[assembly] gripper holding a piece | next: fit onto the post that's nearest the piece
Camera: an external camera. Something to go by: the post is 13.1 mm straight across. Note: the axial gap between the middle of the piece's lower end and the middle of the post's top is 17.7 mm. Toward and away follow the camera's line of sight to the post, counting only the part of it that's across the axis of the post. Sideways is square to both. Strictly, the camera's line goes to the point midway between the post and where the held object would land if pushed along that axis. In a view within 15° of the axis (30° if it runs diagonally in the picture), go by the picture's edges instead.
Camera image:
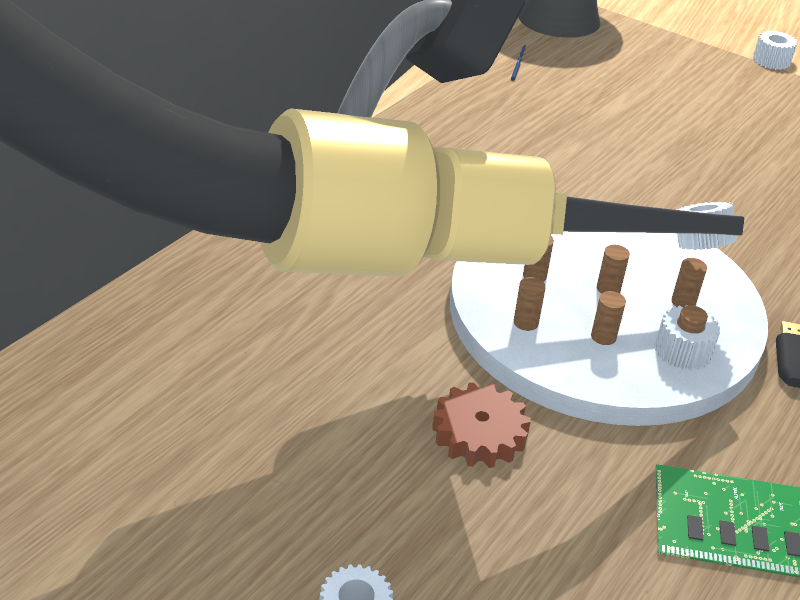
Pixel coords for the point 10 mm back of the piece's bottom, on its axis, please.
[705, 223]
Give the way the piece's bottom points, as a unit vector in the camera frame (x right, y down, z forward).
[0.17, 0.96, 0.22]
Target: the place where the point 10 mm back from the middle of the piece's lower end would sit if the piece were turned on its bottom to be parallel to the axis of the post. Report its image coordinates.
[712, 227]
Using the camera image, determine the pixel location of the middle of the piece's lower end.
[707, 243]
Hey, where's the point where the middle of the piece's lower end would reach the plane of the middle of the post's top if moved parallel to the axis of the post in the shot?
[699, 270]
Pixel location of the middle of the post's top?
[694, 265]
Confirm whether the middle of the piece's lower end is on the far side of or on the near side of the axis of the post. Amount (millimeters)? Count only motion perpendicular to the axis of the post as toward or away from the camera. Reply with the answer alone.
Near side, 3.1 mm
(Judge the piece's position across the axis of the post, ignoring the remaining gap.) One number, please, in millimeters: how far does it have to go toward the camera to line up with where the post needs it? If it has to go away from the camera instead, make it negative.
-3.1 mm
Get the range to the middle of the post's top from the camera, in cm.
58.3 cm
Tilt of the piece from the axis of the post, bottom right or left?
Right
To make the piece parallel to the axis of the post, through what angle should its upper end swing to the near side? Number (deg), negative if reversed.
20.9
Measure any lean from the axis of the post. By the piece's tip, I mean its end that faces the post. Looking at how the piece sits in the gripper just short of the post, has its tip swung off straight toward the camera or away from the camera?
Its tip has swung 20.9° toward the camera.
